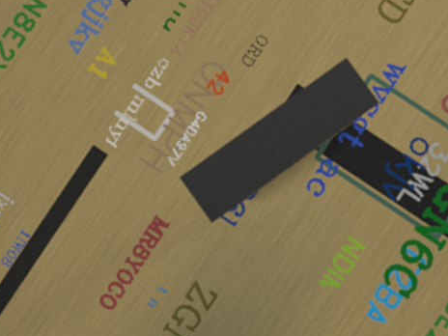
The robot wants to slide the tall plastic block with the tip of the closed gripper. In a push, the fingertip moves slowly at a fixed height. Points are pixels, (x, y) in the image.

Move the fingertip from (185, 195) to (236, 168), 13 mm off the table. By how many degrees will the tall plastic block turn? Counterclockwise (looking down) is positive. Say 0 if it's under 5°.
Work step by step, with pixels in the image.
In the image, it goes mostly right.
The center of mass is at (284, 144).
The push's line passes through the center of mass.
Pushing right, through the center of mass, slides it with almost no turn.
Answer: 0
